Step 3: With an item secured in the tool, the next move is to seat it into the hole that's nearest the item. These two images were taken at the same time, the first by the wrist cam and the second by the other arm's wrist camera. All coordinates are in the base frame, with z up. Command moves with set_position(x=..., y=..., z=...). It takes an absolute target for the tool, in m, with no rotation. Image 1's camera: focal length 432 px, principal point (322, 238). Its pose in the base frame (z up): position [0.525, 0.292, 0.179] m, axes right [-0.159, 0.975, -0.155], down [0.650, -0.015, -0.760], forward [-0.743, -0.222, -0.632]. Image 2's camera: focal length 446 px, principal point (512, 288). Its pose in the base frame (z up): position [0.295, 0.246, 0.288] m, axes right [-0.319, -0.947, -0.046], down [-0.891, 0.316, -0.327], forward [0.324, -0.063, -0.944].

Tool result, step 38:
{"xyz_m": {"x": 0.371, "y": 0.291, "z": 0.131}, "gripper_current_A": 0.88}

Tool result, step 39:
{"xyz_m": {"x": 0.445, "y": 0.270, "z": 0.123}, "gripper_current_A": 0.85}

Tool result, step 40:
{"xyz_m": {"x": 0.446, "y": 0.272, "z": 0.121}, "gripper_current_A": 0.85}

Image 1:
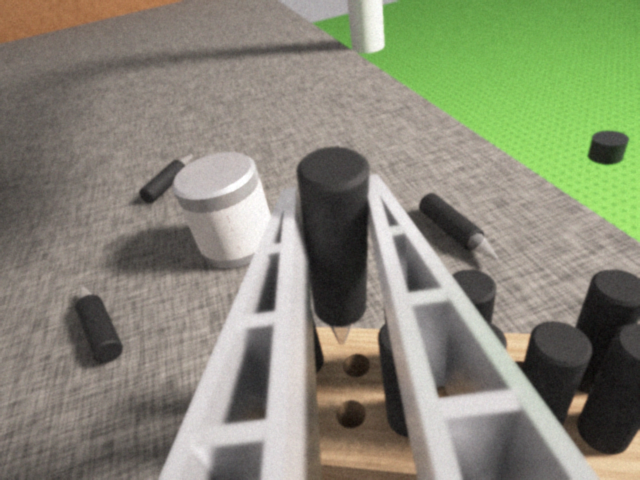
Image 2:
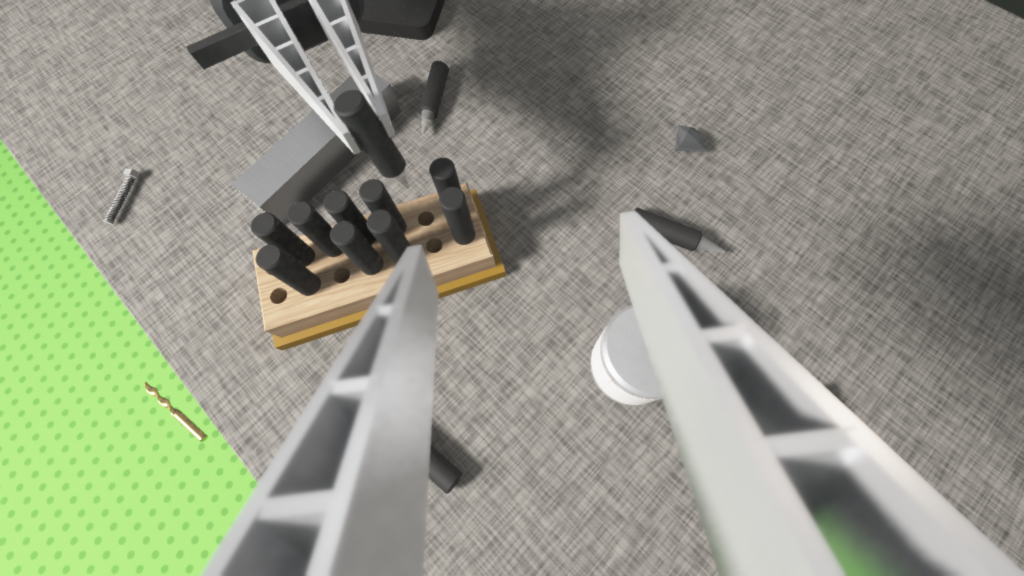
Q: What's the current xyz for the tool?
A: {"x": 0.446, "y": 0.272, "z": 0.121}
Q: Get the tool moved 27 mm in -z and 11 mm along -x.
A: set_position(x=0.435, y=0.272, z=0.094)
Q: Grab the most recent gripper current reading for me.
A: 0.85 A
